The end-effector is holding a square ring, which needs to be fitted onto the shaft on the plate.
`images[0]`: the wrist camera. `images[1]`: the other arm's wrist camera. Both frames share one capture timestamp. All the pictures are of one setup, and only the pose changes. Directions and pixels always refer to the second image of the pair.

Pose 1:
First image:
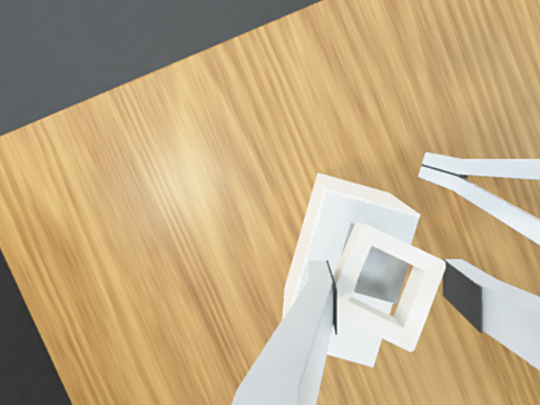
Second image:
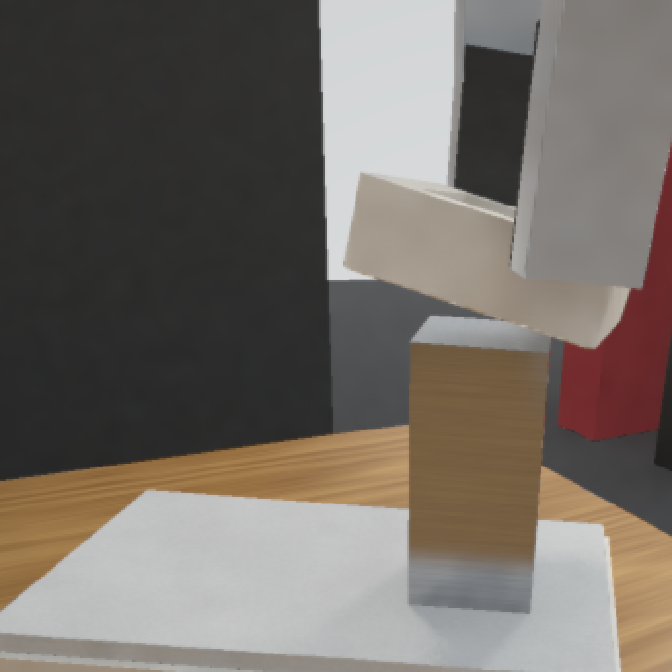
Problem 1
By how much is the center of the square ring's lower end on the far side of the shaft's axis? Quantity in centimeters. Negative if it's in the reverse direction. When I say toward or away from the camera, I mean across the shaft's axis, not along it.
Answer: 0.3
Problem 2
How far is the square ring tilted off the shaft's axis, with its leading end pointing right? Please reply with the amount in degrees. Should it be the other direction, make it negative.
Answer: -12
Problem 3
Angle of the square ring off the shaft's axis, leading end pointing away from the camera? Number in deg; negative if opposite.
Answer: -1
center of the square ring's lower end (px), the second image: (496, 297)
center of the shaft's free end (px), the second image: (485, 332)
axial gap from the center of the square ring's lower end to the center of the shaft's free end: 0.6 cm

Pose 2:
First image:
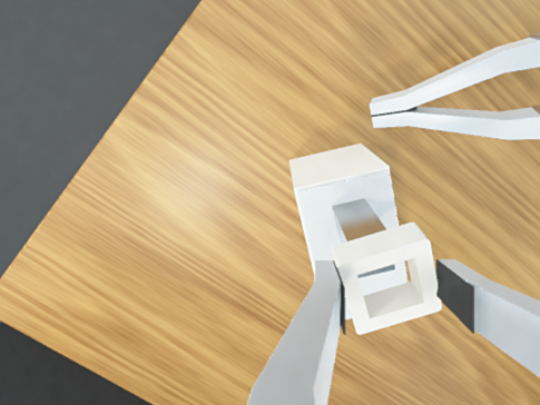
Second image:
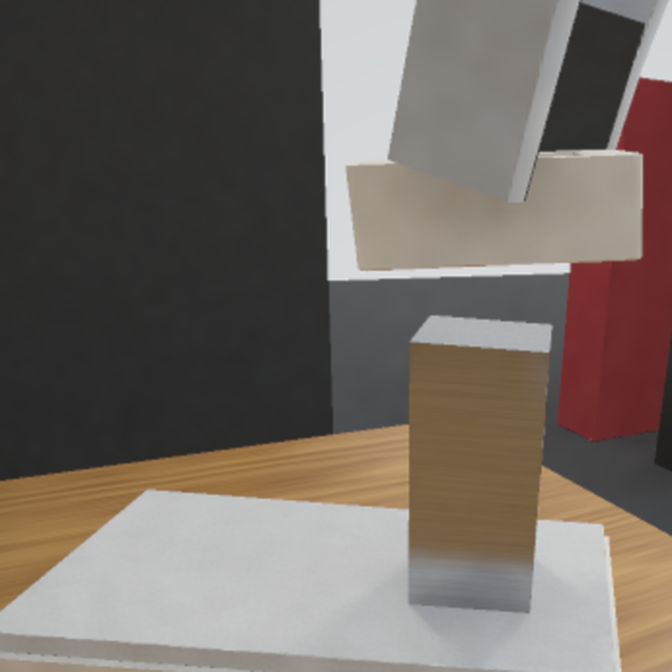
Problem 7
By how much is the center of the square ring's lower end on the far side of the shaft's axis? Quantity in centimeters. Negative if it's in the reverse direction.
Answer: -0.1
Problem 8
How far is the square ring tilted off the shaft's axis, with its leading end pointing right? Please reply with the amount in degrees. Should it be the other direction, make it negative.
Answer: 6
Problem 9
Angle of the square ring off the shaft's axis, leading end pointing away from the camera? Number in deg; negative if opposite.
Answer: 0
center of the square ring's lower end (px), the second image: (500, 248)
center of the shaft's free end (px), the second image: (485, 332)
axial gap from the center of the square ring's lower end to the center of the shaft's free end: 1.4 cm

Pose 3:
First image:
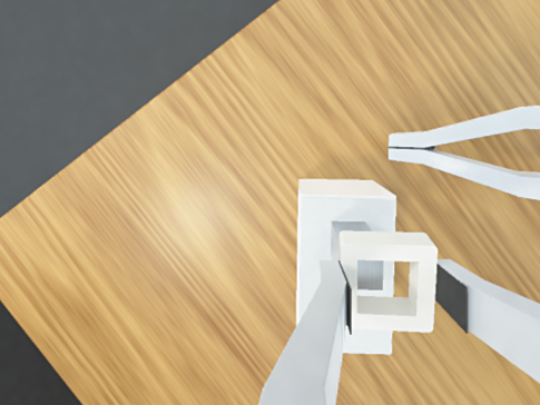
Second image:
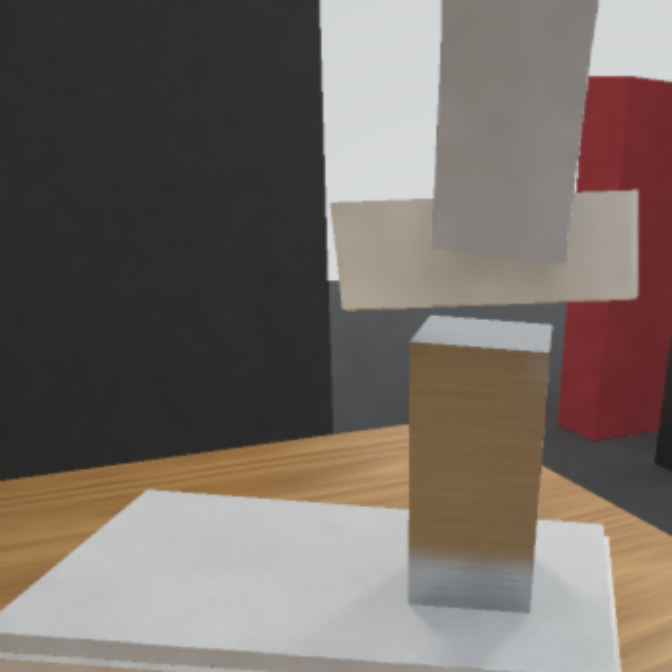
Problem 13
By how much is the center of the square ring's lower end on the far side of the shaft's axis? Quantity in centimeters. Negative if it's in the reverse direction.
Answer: -0.8
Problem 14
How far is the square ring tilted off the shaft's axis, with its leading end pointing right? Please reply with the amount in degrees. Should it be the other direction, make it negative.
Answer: 6
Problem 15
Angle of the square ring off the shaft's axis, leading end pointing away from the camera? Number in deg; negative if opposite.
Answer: -4
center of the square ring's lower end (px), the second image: (497, 291)
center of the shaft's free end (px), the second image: (485, 332)
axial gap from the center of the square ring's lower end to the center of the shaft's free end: 0.9 cm

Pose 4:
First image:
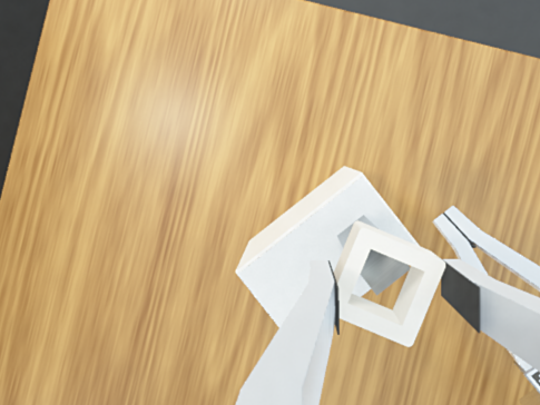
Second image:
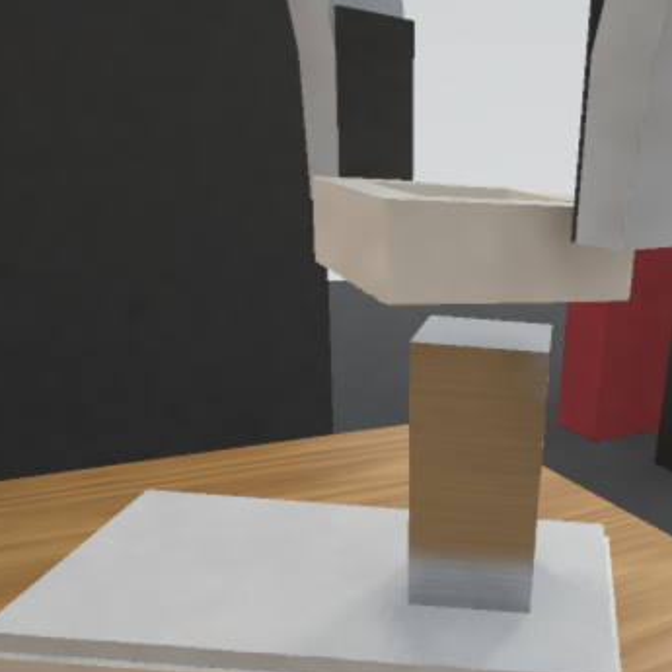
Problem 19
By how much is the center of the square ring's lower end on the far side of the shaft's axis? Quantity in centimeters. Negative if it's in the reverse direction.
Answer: 0.1
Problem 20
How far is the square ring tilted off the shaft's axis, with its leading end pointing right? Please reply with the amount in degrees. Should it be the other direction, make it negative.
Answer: 0
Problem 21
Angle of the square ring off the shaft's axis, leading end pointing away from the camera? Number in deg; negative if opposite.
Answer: 0
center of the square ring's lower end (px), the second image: (465, 280)
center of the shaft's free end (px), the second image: (485, 332)
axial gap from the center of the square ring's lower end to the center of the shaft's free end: 0.9 cm

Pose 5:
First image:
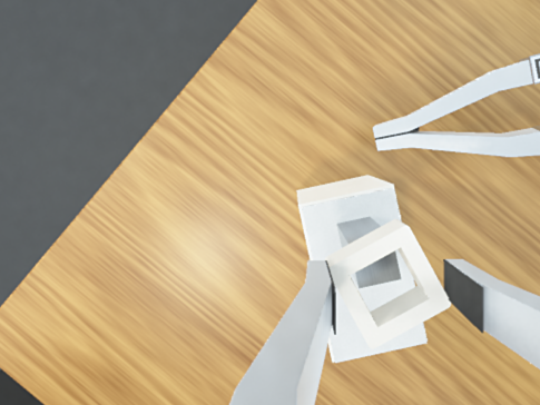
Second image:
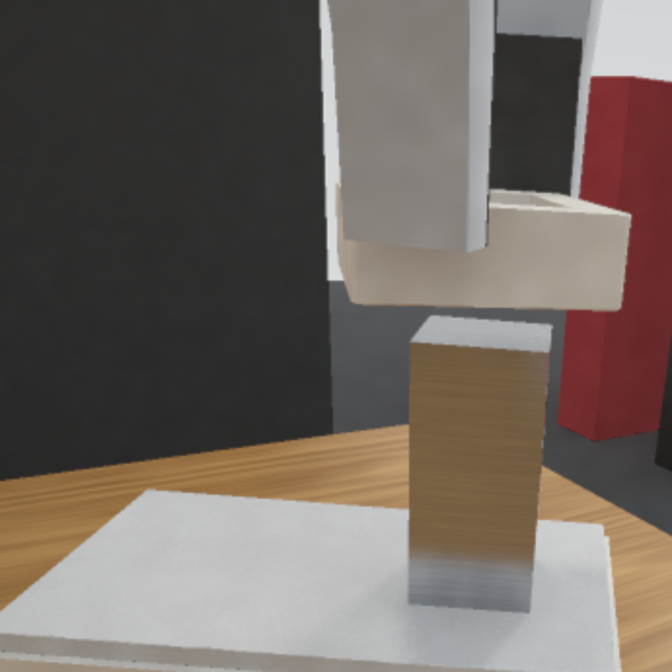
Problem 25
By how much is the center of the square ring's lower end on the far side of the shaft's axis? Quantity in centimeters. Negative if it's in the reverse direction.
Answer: 0.0
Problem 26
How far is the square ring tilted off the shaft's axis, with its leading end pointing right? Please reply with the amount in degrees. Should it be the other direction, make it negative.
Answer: 0
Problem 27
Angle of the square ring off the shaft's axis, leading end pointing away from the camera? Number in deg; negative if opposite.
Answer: 0
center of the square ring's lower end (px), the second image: (468, 284)
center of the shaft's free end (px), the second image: (485, 332)
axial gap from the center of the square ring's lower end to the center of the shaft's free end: 0.8 cm

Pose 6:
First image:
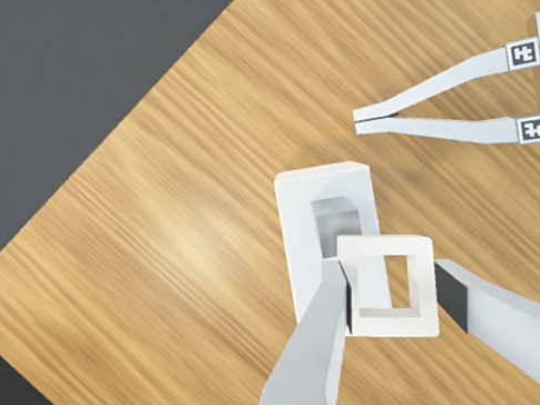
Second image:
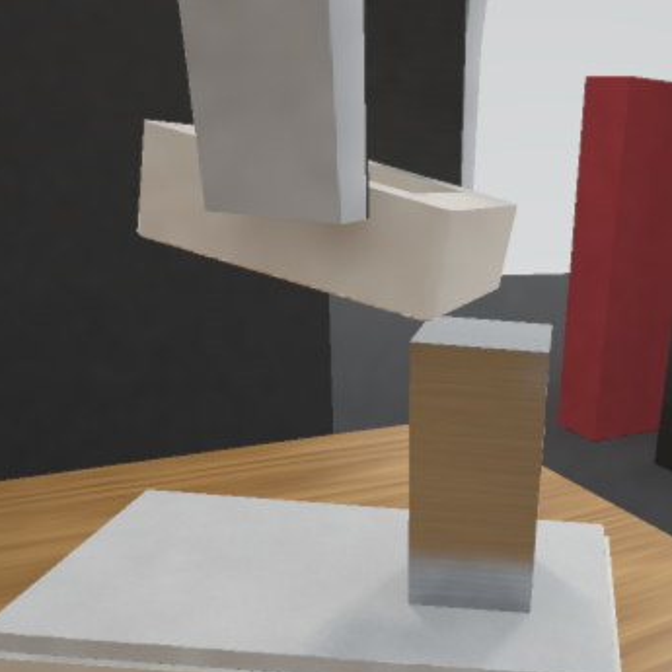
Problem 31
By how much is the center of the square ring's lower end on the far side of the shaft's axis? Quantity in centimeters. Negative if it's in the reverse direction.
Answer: -1.1
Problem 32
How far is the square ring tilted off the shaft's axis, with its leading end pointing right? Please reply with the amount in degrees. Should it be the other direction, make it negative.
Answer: -10
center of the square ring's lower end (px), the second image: (340, 264)
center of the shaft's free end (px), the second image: (485, 332)
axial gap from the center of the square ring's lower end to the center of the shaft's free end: 1.2 cm
